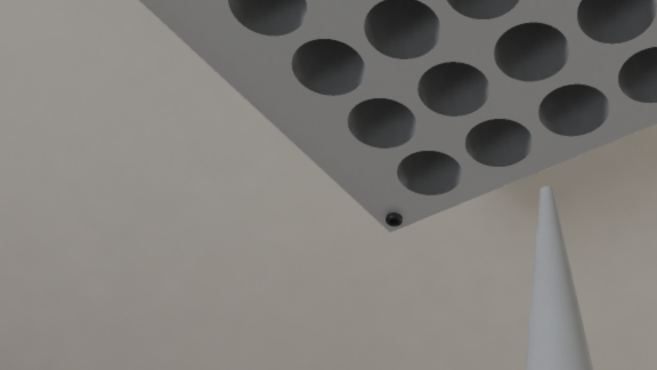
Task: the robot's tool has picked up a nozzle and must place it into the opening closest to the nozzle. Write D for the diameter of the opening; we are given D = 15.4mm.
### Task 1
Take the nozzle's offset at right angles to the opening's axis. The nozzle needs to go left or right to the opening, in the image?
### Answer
Left
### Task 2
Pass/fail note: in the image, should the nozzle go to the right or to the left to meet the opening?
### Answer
To the left
